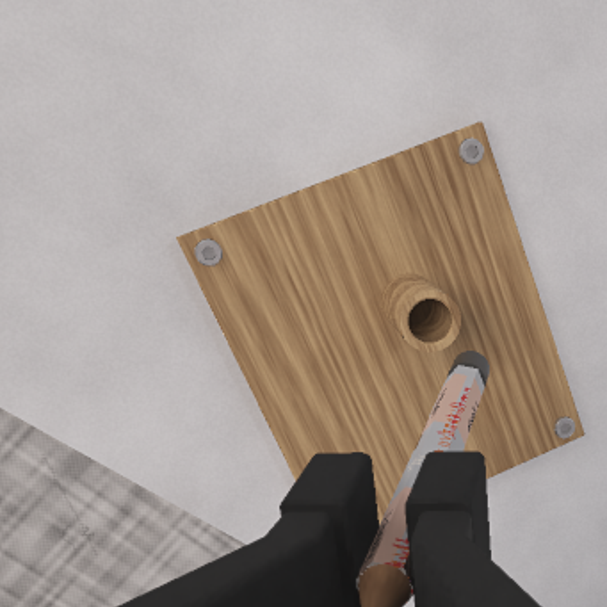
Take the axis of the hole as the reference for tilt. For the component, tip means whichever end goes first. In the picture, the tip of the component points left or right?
right
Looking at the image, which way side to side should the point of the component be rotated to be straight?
Left
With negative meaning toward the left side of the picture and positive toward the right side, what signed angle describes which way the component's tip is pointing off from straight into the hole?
+22°
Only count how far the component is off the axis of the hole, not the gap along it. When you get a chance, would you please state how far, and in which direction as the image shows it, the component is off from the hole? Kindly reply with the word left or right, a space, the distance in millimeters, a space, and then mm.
left 0.9 mm
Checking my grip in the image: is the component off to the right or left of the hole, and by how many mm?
Left, 0.9 mm
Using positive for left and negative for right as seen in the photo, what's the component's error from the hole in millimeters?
+0.9 mm
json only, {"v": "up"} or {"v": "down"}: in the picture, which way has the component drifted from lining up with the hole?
{"v": "down"}
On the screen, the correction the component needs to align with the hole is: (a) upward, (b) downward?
(a) upward
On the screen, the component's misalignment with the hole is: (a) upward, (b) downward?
(b) downward
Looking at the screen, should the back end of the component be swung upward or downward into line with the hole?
upward
